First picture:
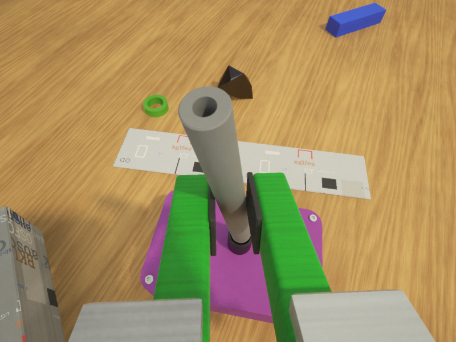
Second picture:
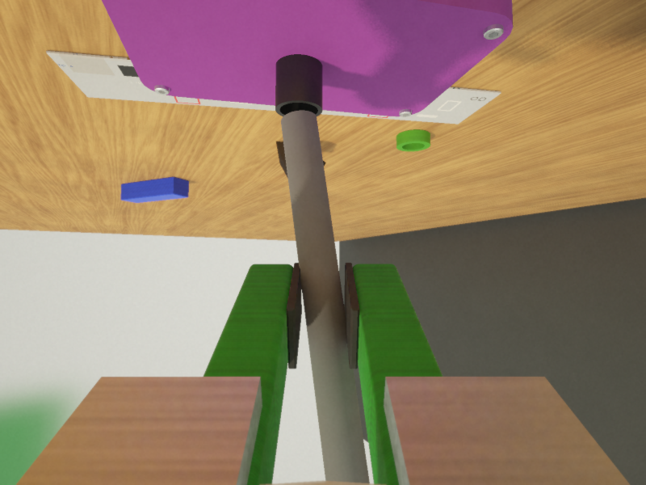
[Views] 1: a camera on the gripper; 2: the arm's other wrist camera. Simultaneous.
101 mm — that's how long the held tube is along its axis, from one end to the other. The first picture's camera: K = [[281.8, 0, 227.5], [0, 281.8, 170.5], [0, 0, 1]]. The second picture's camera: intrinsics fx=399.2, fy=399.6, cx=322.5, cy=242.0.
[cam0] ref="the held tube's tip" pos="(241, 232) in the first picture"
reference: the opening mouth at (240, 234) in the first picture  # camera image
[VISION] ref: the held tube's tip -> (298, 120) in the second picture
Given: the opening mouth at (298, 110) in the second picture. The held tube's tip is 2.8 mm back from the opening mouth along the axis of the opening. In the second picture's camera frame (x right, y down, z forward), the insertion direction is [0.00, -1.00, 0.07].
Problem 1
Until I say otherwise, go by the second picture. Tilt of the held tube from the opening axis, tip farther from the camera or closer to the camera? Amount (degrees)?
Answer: 8° farther
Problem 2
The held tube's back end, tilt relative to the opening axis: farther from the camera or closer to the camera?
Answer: closer
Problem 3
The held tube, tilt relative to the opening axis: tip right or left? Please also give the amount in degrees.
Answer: 7° left
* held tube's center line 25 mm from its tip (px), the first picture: (237, 219)
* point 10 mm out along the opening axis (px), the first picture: (242, 227)
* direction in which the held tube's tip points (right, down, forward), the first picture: [0.11, 0.42, 0.90]
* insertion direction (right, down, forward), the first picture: [-0.02, 0.55, 0.84]
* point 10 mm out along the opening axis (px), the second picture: (298, 145)
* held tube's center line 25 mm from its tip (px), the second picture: (310, 206)
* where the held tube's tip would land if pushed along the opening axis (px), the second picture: (298, 110)
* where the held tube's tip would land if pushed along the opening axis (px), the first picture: (240, 234)
